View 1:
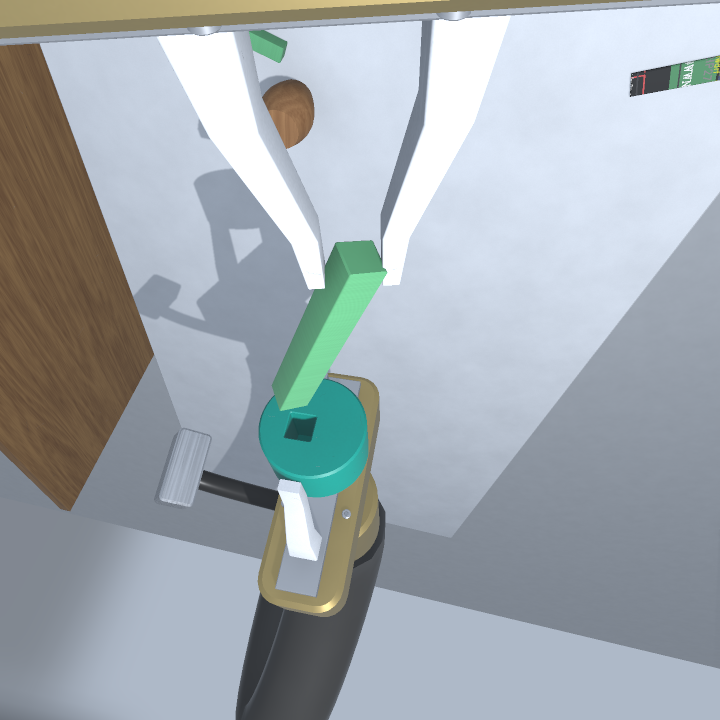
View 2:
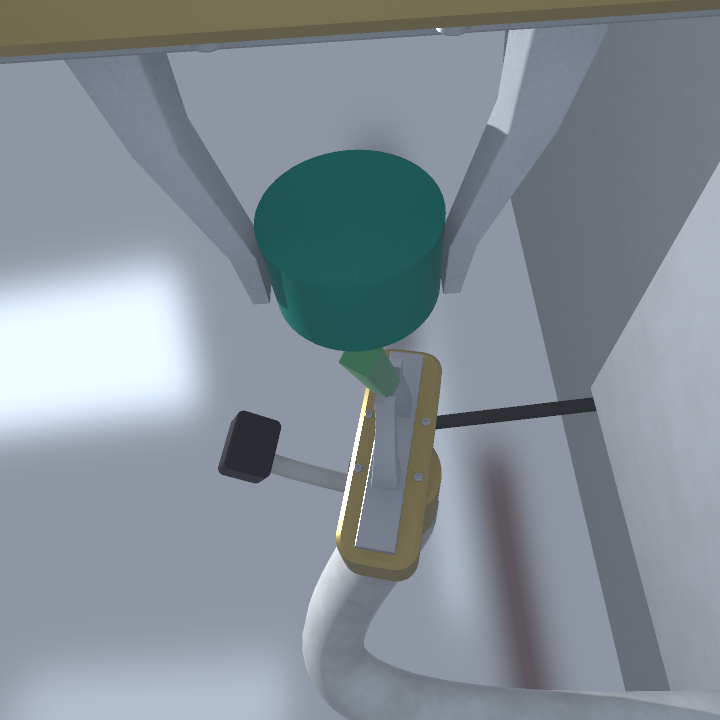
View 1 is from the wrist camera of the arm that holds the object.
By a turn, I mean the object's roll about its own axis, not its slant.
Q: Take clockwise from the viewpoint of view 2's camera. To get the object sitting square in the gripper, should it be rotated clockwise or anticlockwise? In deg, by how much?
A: 20° anticlockwise
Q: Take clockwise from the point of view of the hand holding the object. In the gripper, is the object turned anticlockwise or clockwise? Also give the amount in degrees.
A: 20° anticlockwise
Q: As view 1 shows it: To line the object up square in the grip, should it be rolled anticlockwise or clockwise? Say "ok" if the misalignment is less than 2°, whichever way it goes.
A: Clockwise
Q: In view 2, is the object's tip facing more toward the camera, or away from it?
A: Toward
